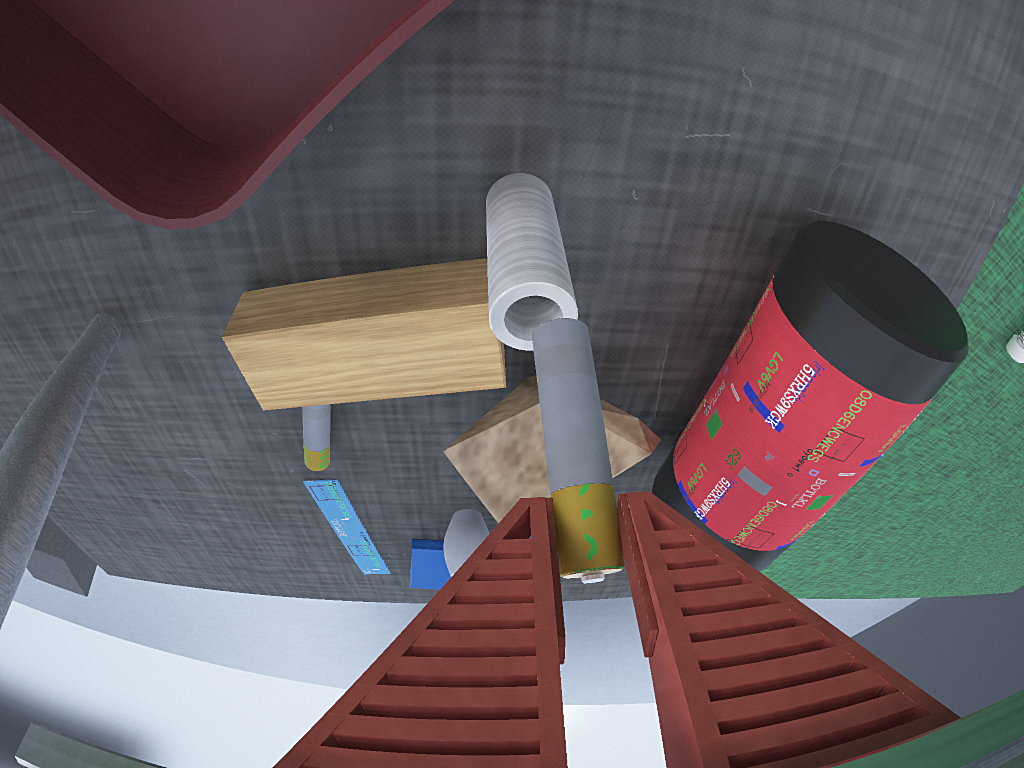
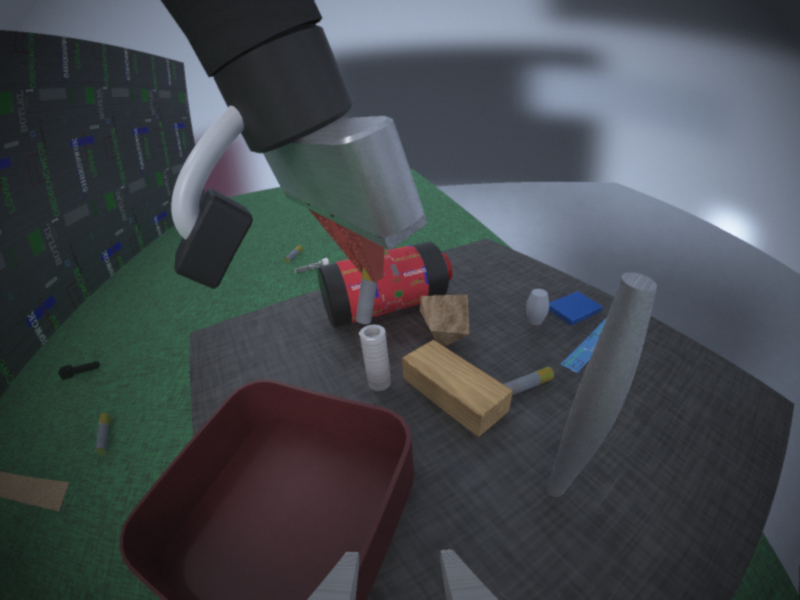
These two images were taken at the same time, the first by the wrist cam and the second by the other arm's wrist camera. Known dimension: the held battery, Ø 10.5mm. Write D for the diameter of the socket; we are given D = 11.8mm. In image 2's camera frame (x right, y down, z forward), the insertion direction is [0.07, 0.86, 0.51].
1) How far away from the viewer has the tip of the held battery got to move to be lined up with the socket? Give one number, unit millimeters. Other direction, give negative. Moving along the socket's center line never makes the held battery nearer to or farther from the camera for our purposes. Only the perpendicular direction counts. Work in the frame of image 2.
-2
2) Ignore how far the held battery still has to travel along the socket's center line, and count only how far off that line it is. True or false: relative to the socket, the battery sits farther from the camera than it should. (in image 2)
True
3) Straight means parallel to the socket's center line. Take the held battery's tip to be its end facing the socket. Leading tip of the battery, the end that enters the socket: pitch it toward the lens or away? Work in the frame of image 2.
Away
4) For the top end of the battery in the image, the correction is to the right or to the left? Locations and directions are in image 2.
left
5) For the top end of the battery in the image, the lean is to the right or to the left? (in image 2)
right
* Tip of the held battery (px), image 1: [559, 331]
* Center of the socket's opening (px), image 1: [533, 319]
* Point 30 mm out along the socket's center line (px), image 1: [547, 438]
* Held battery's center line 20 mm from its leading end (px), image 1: [574, 433]
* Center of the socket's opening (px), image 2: [372, 331]
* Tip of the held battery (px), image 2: [363, 321]
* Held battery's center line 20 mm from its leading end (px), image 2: [367, 293]
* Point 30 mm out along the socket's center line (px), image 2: [366, 294]
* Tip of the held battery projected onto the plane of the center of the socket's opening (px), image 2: [364, 330]
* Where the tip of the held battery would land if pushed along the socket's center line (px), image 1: [555, 304]
